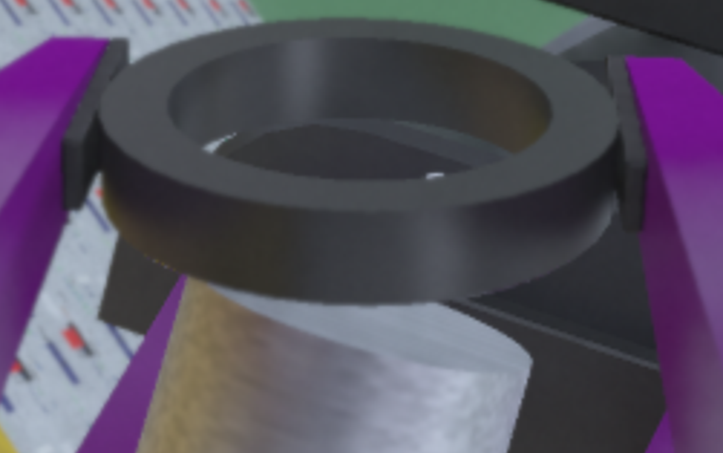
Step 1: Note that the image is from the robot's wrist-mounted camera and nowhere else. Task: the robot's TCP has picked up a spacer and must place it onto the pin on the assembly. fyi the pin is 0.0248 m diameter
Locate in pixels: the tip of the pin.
(362,310)

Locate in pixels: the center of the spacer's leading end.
(358,189)

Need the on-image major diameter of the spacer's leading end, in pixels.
512 px

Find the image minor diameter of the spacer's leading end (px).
212 px

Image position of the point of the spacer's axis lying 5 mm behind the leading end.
(360,122)

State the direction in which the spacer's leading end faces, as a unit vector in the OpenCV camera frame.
[-0.04, 0.96, 0.27]

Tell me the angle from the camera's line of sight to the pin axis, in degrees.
79°

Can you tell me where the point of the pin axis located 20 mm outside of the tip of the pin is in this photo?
(441,36)

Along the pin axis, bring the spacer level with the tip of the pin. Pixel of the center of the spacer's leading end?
(325,302)

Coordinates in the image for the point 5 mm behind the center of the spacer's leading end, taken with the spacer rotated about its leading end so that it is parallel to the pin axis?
(378,120)

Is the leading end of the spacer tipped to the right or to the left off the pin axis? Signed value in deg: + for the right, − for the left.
13

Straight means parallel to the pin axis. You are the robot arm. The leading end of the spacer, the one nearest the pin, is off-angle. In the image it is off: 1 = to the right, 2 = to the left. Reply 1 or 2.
1

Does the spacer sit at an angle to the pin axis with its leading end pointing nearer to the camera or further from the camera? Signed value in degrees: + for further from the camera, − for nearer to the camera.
17

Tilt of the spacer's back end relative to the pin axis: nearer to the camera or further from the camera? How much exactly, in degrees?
nearer, 17°

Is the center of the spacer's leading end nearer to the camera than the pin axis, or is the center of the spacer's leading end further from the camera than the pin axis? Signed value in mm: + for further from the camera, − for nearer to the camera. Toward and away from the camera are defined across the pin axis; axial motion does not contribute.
-1.0

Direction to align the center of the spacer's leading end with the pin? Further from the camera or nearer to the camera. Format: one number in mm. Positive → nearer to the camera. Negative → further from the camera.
-1.0
